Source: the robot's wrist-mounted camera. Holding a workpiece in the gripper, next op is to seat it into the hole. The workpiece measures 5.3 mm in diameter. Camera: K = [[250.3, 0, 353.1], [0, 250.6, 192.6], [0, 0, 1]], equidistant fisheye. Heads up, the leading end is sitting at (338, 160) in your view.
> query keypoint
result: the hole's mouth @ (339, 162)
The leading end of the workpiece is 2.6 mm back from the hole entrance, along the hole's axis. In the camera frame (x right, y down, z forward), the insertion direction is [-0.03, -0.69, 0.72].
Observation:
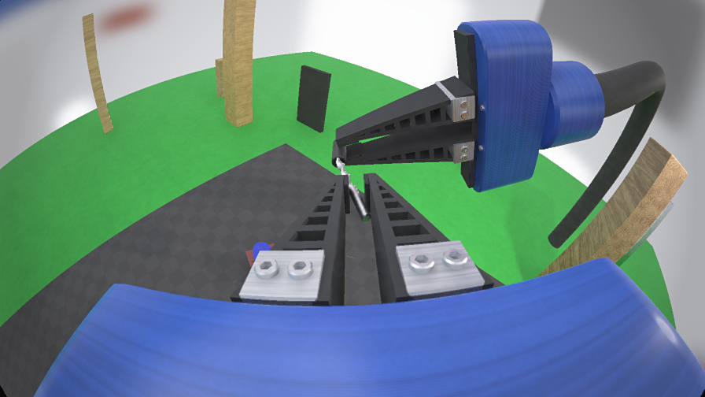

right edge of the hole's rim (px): (344, 162)
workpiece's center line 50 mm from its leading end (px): (361, 207)
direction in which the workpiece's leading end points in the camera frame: [-0.28, -0.60, 0.75]
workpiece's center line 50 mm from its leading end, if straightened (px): (337, 216)
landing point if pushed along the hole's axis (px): (338, 158)
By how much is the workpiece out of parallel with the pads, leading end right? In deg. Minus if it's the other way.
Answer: -15
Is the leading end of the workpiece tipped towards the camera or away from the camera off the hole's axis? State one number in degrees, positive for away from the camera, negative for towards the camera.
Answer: 6
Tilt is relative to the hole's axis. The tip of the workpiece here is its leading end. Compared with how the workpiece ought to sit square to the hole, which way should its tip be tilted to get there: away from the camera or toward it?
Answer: Toward it
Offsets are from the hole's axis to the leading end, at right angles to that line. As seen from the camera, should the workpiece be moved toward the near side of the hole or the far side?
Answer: far
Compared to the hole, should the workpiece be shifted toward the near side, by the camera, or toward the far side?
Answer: Toward the far side, 3 mm.
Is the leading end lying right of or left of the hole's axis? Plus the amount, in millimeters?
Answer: 0 mm
